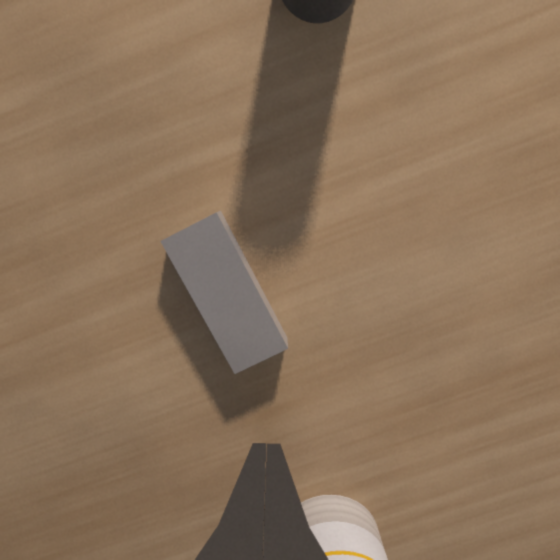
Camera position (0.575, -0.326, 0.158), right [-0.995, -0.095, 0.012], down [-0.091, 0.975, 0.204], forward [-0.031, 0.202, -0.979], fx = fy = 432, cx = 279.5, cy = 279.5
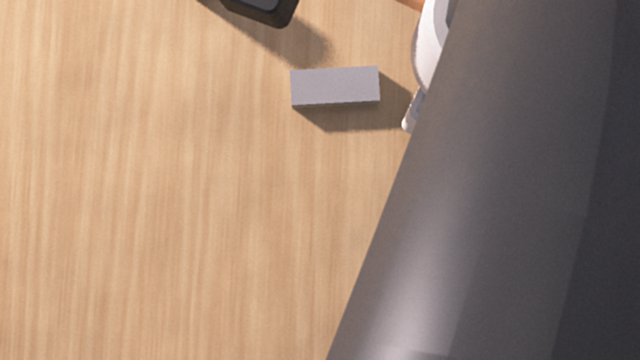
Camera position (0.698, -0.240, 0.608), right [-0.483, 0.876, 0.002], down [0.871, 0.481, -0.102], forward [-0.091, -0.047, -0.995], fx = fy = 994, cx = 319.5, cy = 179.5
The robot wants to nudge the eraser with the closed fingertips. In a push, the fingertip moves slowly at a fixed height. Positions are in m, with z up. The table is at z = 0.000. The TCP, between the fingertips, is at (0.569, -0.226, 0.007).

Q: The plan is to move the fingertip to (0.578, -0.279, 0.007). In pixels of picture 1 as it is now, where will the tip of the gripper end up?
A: (254, 319)

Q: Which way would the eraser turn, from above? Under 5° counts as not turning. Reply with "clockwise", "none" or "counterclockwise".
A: counterclockwise
